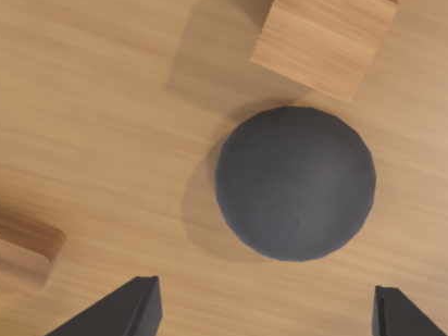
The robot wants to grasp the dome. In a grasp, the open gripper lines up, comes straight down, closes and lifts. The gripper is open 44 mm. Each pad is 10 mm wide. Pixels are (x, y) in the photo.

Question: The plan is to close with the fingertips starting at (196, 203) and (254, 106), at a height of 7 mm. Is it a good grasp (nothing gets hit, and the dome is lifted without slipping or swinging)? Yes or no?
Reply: No
